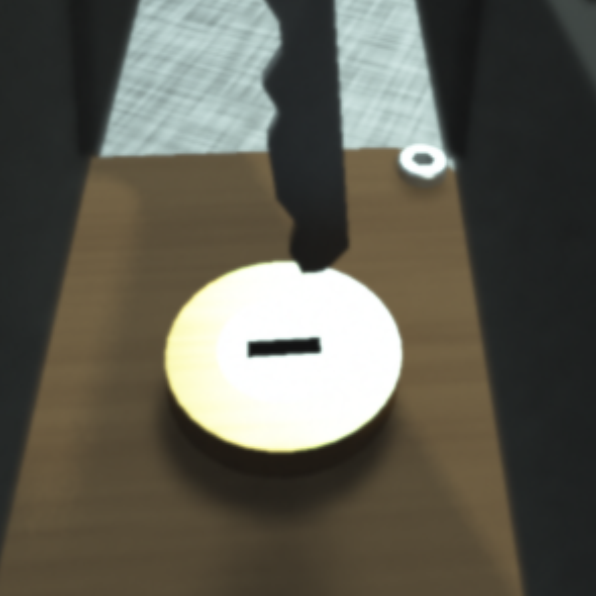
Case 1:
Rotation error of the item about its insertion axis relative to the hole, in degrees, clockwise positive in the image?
+3.7

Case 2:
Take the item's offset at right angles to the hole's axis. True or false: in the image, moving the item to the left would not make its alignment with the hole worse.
True

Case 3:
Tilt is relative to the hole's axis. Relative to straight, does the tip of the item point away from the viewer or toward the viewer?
toward

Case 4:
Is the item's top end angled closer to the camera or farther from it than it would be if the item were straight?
It's angled farther from the camera.

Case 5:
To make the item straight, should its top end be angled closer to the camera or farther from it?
It should be angled closer to the camera.

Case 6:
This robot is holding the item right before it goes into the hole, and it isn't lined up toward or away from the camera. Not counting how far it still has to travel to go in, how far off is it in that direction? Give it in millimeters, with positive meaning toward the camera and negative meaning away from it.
+0.9 mm

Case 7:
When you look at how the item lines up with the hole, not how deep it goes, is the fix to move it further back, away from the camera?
Yes

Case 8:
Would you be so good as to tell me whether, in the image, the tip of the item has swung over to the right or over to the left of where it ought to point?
It has swung 5.6° over to the right.

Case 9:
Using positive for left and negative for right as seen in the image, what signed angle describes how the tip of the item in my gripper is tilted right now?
-5.6°

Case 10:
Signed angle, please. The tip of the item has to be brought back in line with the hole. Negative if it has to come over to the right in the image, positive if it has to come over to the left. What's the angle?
5.6°
